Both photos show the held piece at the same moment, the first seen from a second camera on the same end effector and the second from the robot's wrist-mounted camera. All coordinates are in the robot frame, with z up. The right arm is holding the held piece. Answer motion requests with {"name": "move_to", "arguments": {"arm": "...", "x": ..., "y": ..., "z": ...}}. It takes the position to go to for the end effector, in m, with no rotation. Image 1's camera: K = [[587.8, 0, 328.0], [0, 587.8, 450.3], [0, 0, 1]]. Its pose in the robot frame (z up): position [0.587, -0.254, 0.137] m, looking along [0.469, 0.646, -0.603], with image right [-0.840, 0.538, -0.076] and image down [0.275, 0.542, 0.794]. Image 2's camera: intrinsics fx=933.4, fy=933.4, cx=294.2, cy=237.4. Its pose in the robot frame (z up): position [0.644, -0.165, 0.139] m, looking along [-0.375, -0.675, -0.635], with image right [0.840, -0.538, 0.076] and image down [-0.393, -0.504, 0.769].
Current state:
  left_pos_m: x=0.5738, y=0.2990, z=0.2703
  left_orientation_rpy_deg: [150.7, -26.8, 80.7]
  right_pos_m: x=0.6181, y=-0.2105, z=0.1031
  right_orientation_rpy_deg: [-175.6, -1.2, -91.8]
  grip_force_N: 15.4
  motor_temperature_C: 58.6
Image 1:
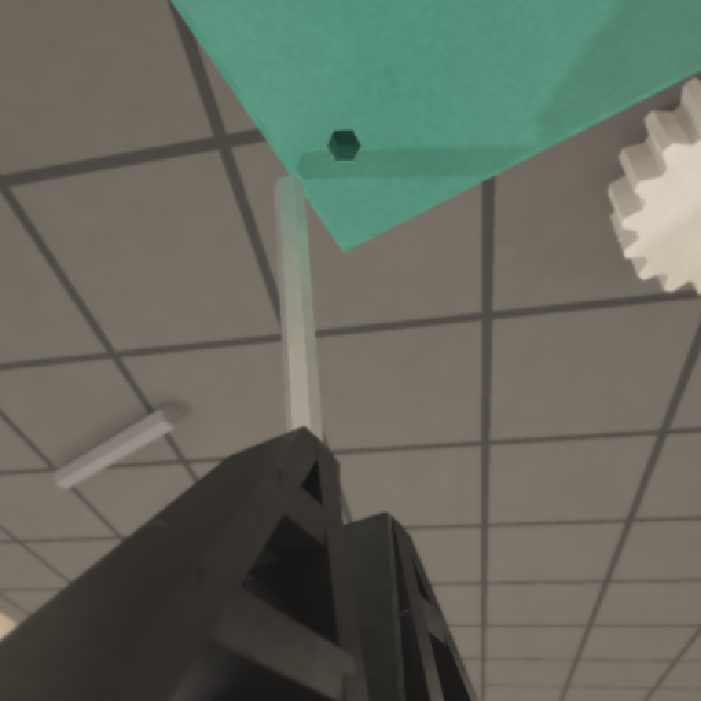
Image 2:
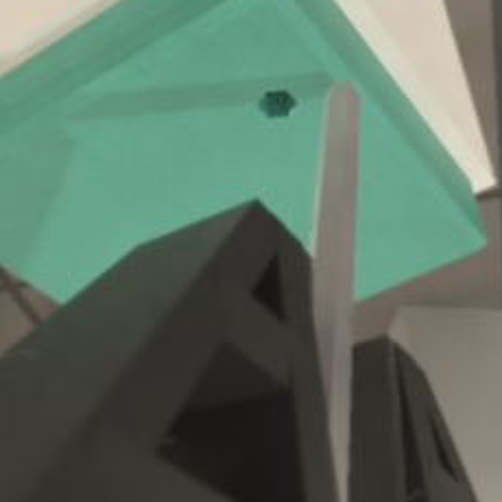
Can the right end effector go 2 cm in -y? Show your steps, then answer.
Now at x=0.6181, y=-0.2105, z=0.1031
Move by x=0.0000, y=-0.0200, z=0.0000
x: 0.6181 + 0.0000 = 0.6181
y: -0.2105 - 0.0200 = -0.2305
z: 0.1031 + 0.0000 = 0.1031
Answer: {"name": "move_to", "arguments": {"arm": "right", "x": 0.6181, "y": -0.2305, "z": 0.1031}}
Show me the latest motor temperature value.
58.6 C
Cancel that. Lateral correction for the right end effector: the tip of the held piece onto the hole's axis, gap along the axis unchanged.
{"name": "move_to", "arguments": {"arm": "right", "x": 0.6105, "y": -0.2099, "z": 0.1031}}
